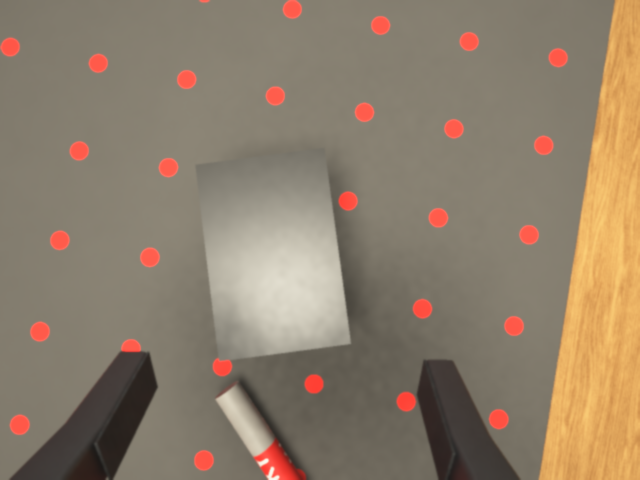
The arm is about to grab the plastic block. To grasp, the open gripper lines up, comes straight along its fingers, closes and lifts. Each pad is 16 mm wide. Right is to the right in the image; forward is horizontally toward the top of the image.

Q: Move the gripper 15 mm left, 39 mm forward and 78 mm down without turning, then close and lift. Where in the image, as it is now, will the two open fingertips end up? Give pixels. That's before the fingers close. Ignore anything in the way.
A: (191, 254) and (354, 258)

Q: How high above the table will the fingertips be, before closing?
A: 35 mm

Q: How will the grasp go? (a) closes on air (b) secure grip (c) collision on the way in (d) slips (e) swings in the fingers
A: b

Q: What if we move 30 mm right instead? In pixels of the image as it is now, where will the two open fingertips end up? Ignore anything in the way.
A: (245, 369) and (511, 377)

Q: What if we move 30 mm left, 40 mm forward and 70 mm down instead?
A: (157, 252) and (326, 256)

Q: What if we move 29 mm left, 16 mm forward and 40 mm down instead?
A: (129, 306) and (329, 311)
